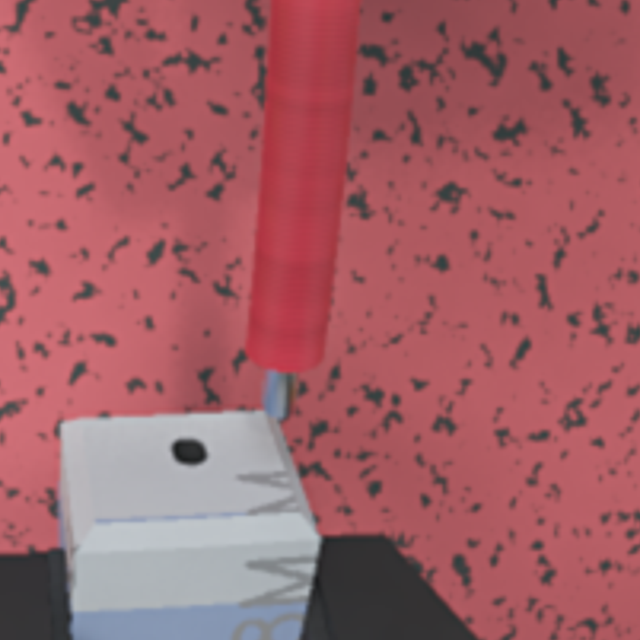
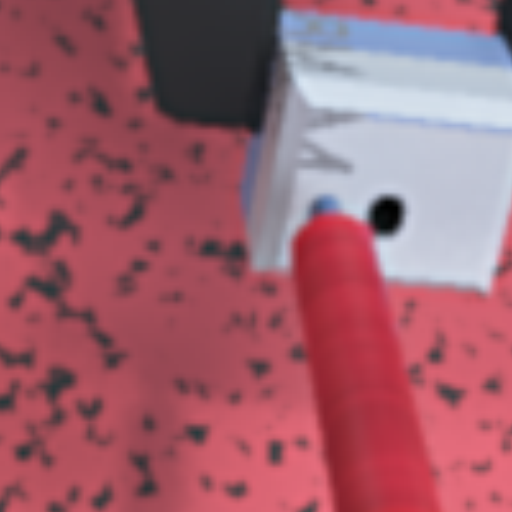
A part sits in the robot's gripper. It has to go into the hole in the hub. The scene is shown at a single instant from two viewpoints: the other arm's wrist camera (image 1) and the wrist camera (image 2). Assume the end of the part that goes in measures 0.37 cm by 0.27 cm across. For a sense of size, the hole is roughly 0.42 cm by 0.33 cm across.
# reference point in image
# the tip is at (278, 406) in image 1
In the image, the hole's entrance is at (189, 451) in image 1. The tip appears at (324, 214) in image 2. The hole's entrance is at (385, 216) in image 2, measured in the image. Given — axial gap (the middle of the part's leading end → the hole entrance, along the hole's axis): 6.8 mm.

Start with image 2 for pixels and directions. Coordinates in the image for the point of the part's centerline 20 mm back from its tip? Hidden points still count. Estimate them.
(356, 362)

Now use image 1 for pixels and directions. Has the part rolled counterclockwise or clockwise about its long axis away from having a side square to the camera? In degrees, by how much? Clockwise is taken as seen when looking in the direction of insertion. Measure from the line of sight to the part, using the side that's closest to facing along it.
Unclear from this view: probably between 3° clockwise and 26° counterclockwise. I'd look again from closer, or from another side.

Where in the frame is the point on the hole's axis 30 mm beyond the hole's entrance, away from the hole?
(214, 138)

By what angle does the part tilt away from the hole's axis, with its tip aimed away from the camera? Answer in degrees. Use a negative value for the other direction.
-2

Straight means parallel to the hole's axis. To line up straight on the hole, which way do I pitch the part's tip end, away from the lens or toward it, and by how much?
Away from the lens, 2°

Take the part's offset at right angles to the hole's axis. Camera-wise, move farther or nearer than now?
Farther

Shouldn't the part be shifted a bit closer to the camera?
No

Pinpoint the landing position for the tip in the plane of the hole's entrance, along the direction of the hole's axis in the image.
(269, 469)

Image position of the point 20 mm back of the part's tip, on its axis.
(301, 187)

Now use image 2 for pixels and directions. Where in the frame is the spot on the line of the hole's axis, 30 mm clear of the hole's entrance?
(449, 422)

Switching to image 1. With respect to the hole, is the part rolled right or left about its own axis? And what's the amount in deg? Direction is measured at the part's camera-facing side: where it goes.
Unclear from this view: somewhere between 12° left and 17° right. A closer look or another angle would help.

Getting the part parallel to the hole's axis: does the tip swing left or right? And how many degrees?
1° left

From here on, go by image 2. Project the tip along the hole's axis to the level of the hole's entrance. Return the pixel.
(313, 174)
